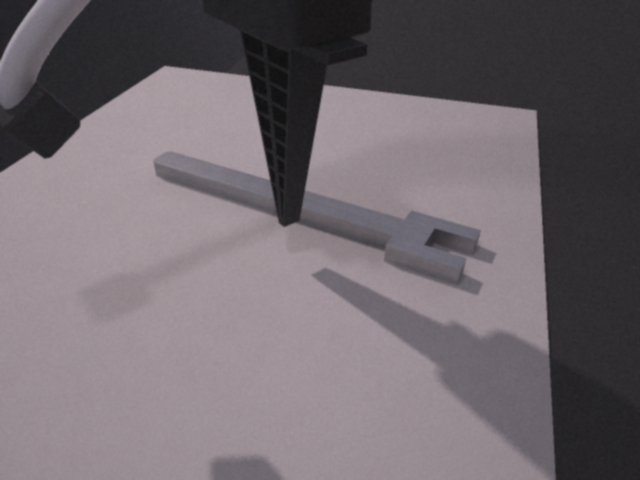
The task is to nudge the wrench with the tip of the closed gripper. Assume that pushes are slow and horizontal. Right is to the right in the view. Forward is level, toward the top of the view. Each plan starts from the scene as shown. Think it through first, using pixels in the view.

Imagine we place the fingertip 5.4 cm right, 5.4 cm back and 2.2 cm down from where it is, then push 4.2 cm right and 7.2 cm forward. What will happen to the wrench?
Center of mass: [311, 208]
Path: [376, 303] to [427, 233]
Looking along the push, its line passes 8.7 cm right of the center of mass.
Pushing on the right turns it counterclockwise.
Answer: It slides, and turns counterclockwise by about 15° (seen from above).

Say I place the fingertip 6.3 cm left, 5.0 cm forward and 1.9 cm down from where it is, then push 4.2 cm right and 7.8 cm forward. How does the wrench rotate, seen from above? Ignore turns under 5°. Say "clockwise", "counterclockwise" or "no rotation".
Center of mass: [311, 208]
Path: [208, 204] to [271, 155]
Looking along the push, its line passes 6.9 cm left of the center of mass.
Pushing on the left turns it clockwise.
Answer: clockwise

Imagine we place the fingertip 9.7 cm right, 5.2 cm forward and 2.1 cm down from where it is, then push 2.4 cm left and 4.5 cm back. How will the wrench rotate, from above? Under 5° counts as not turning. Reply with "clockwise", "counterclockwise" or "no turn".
Center of mass: [311, 208]
Path: [421, 207] to [396, 242]
Looking along the push, its line passes 7.2 cm left of the center of mass.
Pushing on the left turns it clockwise.
Answer: clockwise

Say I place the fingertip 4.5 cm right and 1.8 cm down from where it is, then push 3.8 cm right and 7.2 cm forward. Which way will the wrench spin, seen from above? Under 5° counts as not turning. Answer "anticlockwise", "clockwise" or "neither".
Center of mass: [311, 208]
Path: [356, 244] to [400, 189]
Looking along the push, its line passes 5.0 cm right of the center of mass.
Pushing on the right turns it counterclockwise.
Answer: anticlockwise
